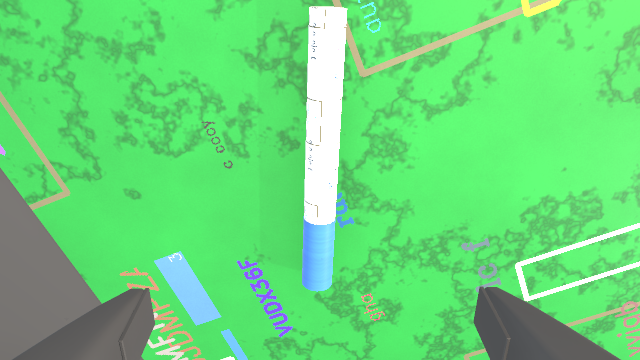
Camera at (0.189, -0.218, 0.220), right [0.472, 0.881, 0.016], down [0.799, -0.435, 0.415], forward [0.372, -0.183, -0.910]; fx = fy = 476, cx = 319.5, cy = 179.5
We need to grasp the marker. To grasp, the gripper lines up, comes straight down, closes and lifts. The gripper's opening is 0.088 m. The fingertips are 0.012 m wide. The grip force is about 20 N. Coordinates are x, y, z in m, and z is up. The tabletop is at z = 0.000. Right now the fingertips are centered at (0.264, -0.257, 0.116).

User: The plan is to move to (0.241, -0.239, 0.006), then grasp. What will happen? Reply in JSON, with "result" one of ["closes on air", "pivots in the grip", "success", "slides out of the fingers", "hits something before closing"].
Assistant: {"result": "success"}

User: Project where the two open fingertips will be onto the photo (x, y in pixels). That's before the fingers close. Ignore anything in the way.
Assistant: (228, 96) and (420, 96)

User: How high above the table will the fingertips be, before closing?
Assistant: 0.006 m

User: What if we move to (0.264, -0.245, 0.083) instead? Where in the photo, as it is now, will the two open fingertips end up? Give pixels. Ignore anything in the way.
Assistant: (212, 226) and (478, 225)

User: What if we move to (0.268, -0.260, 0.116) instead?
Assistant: (155, 320) and (473, 318)

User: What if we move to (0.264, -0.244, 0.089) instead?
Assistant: (212, 234) and (488, 233)
